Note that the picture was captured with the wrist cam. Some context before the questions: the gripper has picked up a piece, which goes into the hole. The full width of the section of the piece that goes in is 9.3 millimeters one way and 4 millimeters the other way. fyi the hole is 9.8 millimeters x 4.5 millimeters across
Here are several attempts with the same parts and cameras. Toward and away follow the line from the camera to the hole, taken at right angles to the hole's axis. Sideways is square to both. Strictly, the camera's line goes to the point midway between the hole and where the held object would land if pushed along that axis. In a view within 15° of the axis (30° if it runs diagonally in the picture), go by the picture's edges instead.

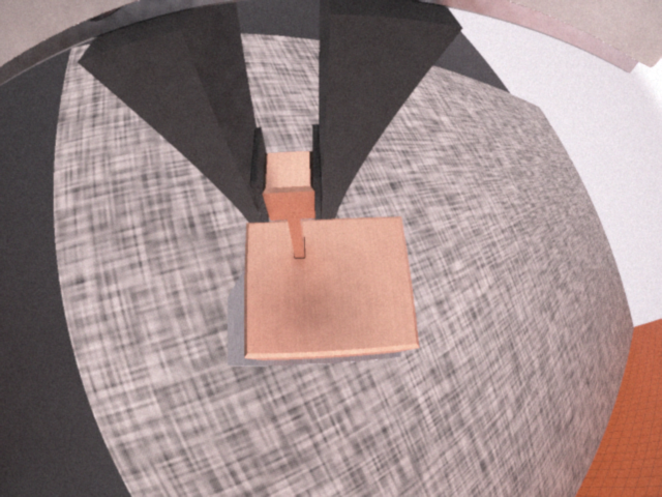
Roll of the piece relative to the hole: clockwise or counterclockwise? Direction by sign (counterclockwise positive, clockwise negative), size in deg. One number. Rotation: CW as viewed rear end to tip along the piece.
0
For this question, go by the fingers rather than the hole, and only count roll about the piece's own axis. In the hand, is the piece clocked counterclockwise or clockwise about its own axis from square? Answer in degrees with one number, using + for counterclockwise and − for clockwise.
0
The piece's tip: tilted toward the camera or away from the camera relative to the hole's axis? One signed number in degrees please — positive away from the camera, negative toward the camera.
0
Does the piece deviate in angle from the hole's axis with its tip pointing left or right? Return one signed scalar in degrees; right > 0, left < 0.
0
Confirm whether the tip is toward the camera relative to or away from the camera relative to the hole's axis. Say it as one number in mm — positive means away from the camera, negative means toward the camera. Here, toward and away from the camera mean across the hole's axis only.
0.0
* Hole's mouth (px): [299, 247]
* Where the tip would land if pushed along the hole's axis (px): [299, 247]

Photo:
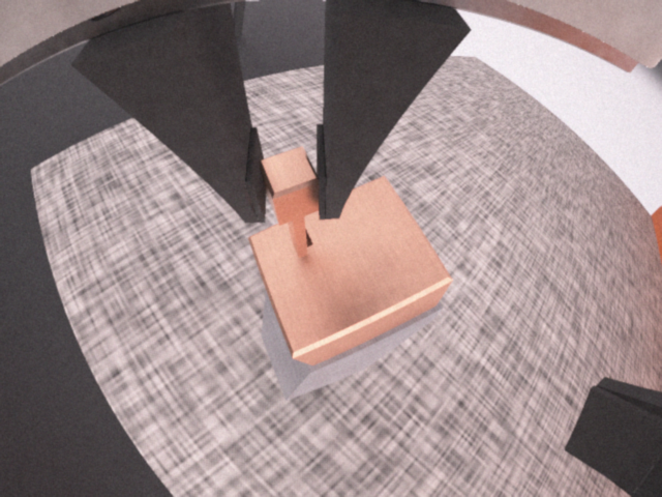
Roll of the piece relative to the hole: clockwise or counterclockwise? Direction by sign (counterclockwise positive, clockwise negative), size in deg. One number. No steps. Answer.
0
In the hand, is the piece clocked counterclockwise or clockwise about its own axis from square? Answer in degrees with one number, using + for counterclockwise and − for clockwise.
+20
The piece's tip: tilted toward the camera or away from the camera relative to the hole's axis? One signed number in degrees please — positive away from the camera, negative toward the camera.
+8
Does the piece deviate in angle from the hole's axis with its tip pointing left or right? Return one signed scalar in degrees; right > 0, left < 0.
-7
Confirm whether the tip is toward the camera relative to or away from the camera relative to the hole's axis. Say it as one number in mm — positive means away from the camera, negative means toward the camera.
-3.9
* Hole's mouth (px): [304, 237]
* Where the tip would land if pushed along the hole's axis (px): [300, 248]

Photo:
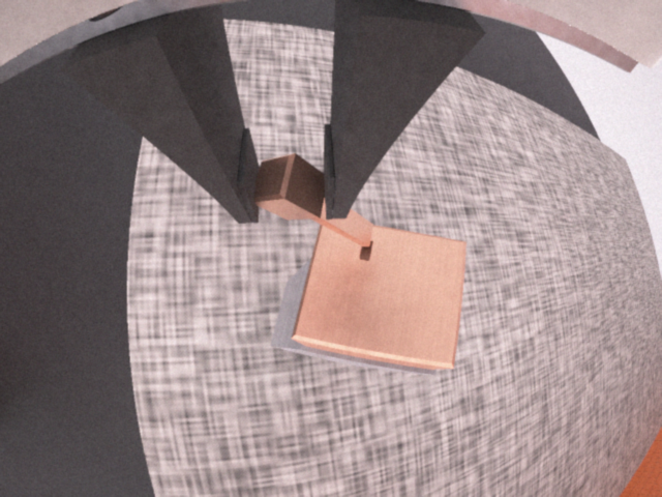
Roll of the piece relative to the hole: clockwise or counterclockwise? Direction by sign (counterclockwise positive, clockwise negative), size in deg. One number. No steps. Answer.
-1
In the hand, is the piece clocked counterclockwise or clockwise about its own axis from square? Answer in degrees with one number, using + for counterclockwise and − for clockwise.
-16
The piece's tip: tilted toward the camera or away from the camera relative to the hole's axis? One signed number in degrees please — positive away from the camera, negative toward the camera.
+8
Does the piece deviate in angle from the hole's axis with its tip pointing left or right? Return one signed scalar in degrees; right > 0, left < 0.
+29
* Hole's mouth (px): [366, 249]
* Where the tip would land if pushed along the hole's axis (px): [366, 249]

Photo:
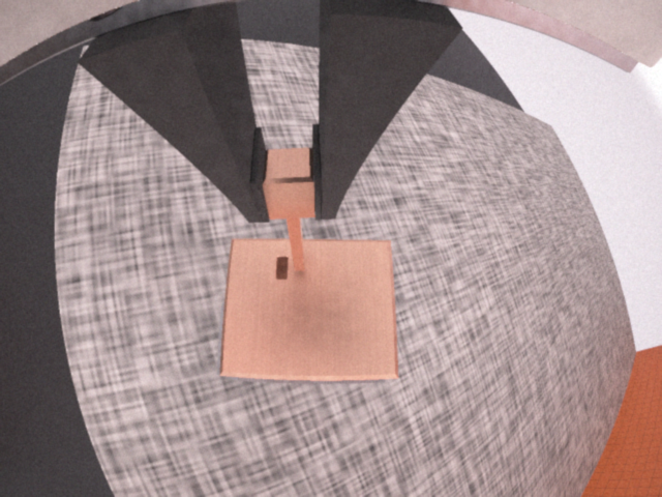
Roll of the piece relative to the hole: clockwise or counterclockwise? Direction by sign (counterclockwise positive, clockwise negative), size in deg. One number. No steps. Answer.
+3
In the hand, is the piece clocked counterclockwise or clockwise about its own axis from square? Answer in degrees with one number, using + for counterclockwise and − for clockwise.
0
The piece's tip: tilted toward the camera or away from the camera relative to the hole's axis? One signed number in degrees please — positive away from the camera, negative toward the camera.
-7
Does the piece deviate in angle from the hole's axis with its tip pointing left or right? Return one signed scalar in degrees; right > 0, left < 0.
-2
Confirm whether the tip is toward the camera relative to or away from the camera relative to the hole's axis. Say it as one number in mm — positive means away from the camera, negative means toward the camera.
+0.6
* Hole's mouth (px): [281, 267]
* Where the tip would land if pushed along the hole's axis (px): [299, 261]

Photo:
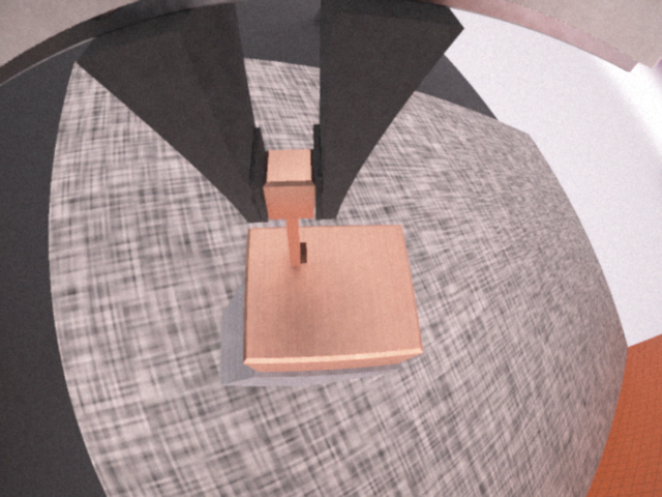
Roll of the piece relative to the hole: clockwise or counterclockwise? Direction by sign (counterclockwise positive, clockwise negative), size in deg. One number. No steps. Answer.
0
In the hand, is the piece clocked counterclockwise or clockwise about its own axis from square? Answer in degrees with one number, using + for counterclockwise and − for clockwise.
0
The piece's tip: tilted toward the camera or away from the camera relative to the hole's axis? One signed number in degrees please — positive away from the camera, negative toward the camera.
0
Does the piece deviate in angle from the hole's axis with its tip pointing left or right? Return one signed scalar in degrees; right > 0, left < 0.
0
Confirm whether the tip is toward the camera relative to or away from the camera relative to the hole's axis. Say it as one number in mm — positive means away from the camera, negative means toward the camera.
-1.8
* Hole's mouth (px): [301, 252]
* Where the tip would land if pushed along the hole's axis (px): [295, 256]

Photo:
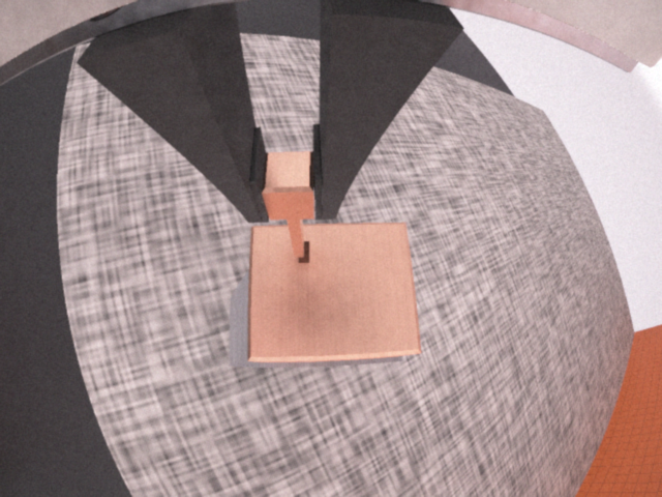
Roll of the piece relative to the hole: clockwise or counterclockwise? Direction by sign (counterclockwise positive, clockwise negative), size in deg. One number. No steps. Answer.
-1
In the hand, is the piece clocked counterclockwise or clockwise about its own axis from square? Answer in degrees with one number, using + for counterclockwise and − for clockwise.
-2
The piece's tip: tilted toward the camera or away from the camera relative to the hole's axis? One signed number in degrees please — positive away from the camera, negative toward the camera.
0
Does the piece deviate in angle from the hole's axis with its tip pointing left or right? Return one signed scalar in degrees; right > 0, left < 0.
0
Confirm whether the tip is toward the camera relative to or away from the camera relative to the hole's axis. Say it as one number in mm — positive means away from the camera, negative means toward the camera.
+1.7
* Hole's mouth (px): [303, 251]
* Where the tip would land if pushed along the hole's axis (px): [299, 248]

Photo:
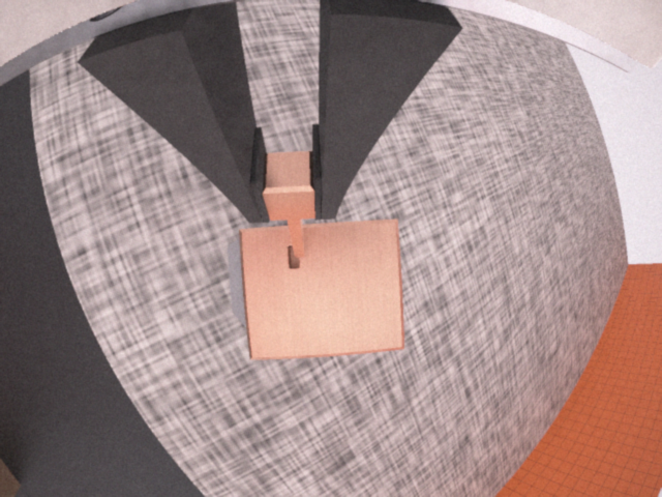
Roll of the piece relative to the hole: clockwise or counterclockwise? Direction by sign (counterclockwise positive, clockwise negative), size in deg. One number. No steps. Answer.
-1
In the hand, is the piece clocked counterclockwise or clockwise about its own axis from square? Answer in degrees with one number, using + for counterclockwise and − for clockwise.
0
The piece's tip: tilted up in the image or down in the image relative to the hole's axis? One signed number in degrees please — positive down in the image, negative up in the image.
+19
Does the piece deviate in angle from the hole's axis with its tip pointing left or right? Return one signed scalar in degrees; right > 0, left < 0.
0
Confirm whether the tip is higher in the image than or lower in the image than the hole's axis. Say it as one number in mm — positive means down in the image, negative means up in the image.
-4.0
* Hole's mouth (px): [293, 256]
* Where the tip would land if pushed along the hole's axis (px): [299, 247]

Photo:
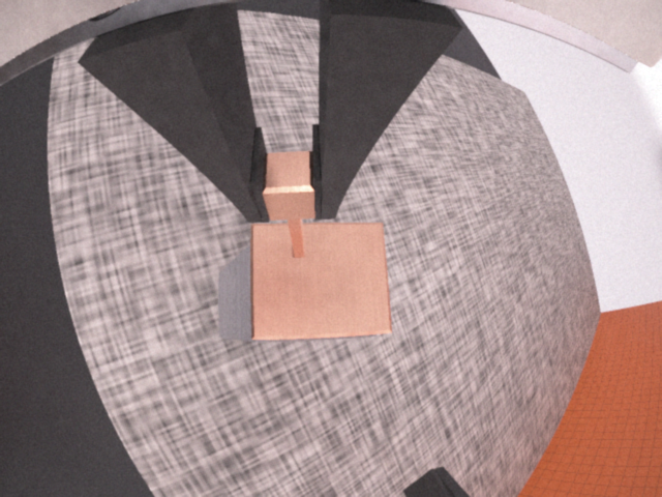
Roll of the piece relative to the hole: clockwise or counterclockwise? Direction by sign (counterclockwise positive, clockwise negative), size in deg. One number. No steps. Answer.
0
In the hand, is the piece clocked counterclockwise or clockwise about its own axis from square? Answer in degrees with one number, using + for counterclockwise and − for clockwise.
0
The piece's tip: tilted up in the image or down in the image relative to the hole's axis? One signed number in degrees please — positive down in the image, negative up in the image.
+7
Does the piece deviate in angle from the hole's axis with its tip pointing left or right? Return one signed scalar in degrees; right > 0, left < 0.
+5
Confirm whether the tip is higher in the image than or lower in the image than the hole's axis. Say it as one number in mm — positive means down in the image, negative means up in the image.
+6.3
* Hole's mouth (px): [296, 247]
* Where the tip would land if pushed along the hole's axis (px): [298, 260]
